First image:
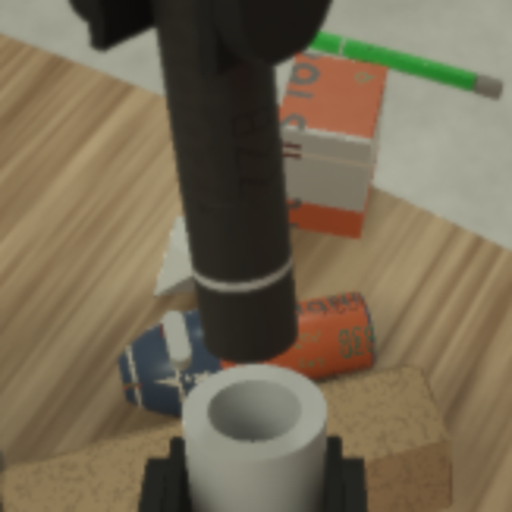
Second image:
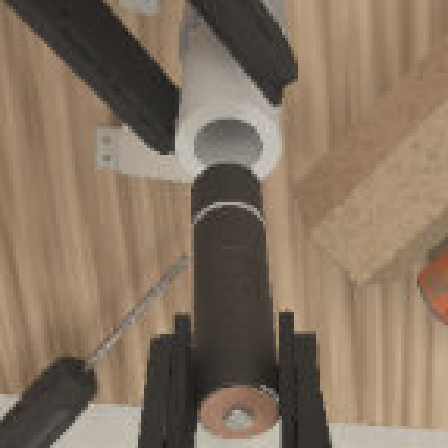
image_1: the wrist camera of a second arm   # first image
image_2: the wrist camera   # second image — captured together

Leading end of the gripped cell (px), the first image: [251, 337]
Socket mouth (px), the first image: [254, 409]
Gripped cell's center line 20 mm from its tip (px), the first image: [231, 176]
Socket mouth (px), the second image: [228, 146]
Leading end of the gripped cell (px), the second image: [226, 189]
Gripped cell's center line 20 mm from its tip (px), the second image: [231, 278]
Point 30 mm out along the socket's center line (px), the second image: [222, 279]
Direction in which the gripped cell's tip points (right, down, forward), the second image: [-0.08, -0.71, 0.69]
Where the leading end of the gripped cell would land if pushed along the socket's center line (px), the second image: [228, 146]
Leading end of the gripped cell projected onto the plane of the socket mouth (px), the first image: [254, 409]
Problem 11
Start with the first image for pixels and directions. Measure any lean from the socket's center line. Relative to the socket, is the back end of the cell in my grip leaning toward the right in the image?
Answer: No
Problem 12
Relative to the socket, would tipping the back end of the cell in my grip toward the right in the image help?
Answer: Yes
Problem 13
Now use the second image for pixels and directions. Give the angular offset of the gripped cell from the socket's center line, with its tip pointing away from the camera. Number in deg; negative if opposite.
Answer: 2
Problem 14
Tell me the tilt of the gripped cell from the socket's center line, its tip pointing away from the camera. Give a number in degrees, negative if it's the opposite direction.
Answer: 2
